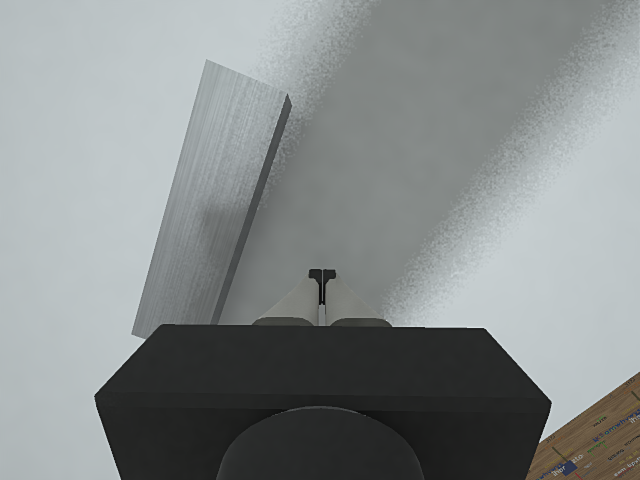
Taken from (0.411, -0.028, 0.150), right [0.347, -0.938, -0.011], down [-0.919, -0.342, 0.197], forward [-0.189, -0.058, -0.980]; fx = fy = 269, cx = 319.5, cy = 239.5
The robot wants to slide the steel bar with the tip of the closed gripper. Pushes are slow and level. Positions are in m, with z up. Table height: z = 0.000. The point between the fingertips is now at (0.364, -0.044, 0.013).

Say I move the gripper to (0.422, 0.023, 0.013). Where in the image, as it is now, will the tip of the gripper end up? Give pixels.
(232, 125)

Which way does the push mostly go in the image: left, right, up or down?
up

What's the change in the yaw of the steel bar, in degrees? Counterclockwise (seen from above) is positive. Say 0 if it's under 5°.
20

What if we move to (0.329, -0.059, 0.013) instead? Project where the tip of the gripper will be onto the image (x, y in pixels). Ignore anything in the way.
(325, 345)
